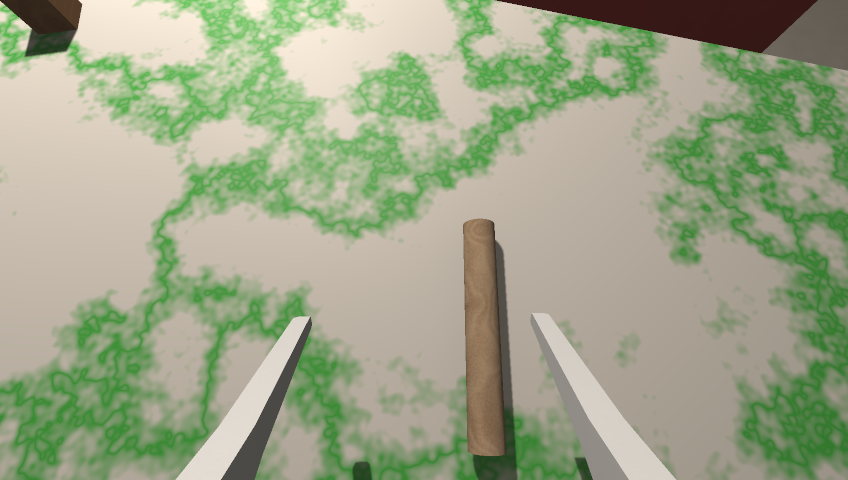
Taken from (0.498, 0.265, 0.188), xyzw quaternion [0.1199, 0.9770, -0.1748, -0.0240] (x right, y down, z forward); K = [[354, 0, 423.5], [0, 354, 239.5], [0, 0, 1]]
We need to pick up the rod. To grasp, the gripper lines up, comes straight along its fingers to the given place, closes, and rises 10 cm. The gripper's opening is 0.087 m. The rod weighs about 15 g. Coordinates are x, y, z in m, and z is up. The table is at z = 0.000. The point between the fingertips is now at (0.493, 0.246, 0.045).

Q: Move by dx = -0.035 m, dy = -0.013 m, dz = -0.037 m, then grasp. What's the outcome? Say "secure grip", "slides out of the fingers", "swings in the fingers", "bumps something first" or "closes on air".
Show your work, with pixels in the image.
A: Open fingertips: (395, 287) and (564, 285)
Their height above the table: 0.008 m
Way in: clear.
The fingers overlap it by 0.014 m from their tips.
Width at the pads: 0.016 m
Once gripped, the pads press on it head-on.
Weight: about 15 g
Center of mass: (482, 326)
The pads can hold that.
Answer: secure grip

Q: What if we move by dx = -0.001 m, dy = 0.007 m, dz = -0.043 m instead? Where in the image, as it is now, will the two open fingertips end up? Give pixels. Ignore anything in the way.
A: (341, 344) and (513, 341)

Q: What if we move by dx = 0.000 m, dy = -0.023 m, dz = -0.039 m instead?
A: (327, 286) and (493, 284)

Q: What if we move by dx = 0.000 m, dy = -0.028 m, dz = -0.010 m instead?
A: (309, 262) and (503, 260)
